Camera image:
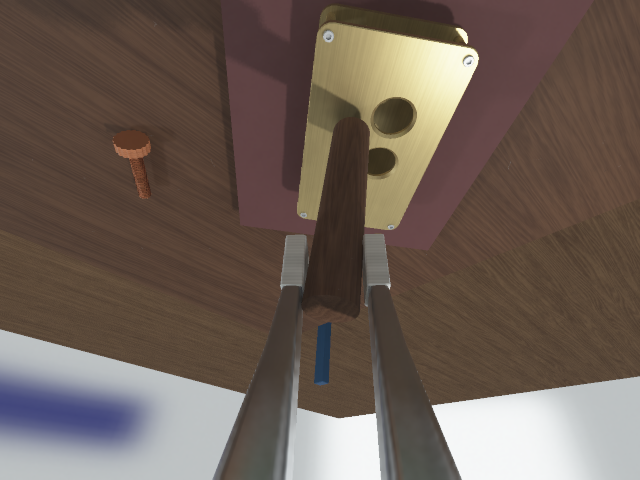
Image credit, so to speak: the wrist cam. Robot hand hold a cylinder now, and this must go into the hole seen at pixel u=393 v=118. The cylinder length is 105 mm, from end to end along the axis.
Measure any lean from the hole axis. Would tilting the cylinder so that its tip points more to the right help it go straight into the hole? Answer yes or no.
no
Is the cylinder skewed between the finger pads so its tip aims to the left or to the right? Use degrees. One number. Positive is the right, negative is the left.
6
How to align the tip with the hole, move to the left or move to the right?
right
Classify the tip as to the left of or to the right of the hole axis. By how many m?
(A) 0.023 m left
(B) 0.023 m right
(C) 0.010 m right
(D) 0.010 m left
A
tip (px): (351, 133)
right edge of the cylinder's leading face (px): (369, 132)
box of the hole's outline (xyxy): [373, 99, 413, 136]
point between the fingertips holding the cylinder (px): (334, 246)
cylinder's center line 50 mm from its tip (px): (343, 197)
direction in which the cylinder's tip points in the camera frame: [0.13, -0.77, 0.63]
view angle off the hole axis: 31°
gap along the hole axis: 0.009 m
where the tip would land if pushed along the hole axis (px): (351, 124)
